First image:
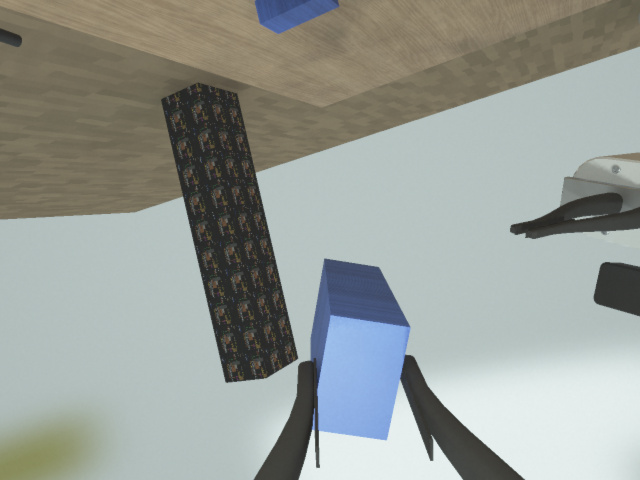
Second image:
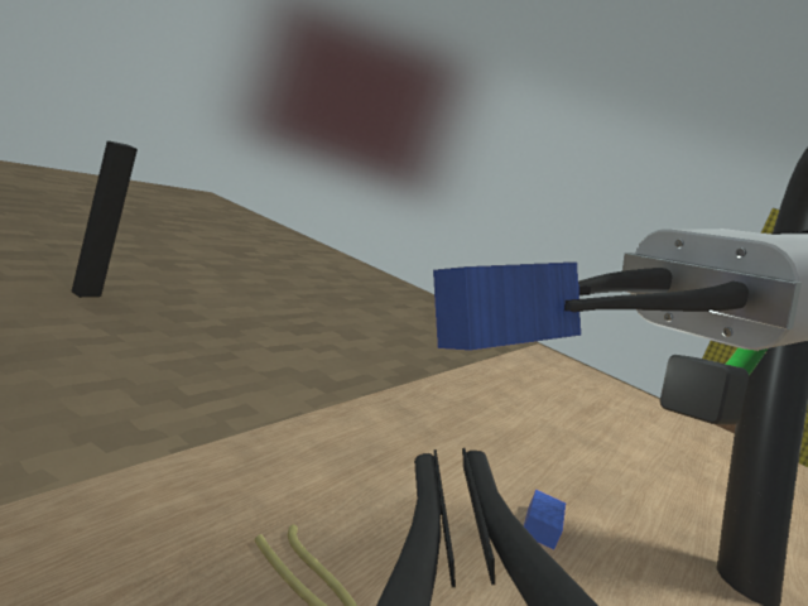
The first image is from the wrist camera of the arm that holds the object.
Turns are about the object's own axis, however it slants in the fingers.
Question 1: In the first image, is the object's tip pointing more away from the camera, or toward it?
away
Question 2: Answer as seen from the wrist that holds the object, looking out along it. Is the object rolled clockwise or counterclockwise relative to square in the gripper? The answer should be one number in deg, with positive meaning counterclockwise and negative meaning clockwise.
-12.8
